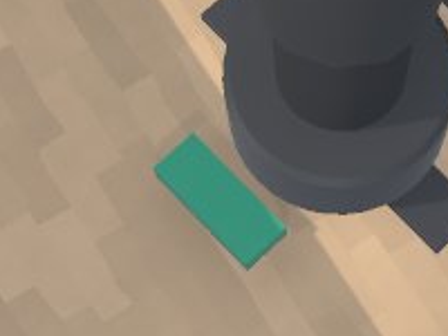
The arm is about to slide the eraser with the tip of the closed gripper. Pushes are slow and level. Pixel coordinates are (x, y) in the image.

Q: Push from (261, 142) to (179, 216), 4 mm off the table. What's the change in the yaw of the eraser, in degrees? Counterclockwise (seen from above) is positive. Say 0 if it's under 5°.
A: 44
